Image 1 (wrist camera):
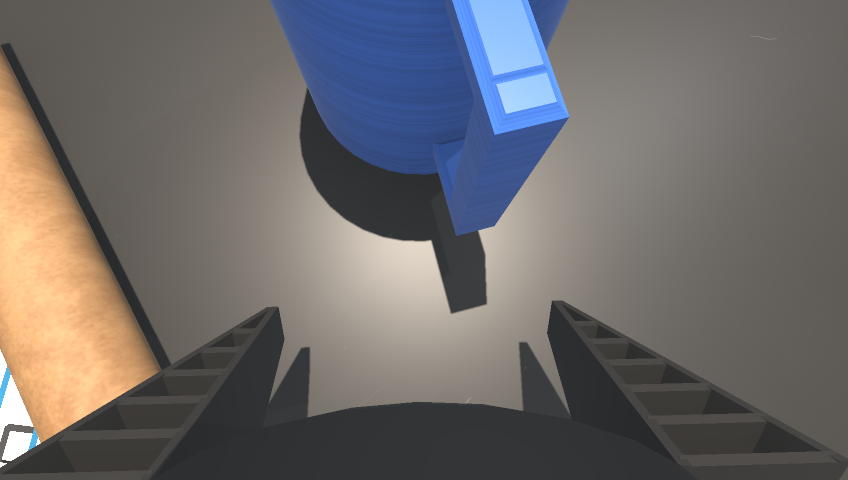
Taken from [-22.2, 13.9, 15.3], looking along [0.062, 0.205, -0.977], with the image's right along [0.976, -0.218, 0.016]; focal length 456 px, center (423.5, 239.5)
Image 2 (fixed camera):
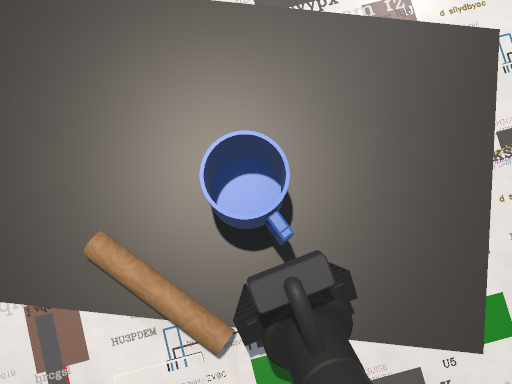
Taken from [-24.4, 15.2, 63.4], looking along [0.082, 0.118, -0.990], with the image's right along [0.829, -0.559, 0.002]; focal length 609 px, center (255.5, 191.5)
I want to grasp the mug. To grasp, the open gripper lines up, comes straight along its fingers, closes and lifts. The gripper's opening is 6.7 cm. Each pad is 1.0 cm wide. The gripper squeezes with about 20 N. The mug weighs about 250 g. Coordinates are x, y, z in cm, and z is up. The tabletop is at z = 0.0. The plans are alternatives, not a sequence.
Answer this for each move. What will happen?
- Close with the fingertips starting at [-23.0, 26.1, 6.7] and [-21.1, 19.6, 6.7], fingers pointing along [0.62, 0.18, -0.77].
A finger hits the mug on the way in.
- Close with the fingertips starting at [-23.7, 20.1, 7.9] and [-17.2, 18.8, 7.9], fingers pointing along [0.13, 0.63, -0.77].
It's held firmly, and lifts cleanly.
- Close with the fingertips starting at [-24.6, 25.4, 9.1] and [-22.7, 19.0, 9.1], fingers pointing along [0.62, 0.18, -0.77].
It slips out as the fingers close.
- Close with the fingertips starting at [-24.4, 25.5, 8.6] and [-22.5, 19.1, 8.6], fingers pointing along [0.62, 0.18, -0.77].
It slips out as the fingers close.
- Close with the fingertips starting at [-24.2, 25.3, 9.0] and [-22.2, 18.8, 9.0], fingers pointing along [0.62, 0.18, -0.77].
A finger catches its edge, and pushes it aside.
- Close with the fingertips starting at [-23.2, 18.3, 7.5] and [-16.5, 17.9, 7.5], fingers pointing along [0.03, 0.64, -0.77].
It's held firmly, and lifts cleanly.
